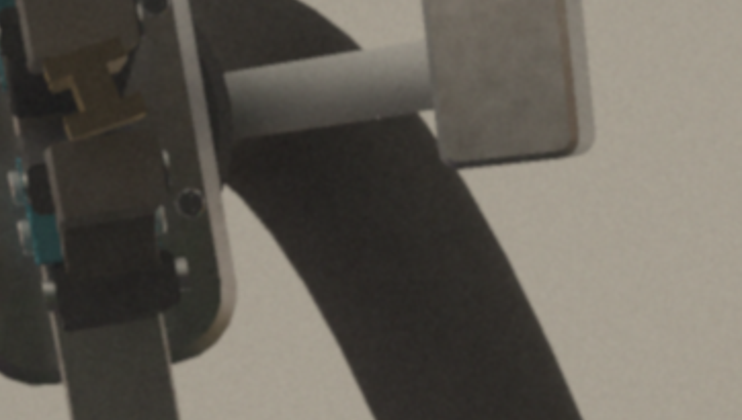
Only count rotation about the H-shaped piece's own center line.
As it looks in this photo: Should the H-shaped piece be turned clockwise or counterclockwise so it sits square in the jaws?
clockwise
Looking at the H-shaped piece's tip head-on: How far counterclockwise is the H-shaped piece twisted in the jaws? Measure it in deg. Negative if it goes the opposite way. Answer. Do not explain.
11
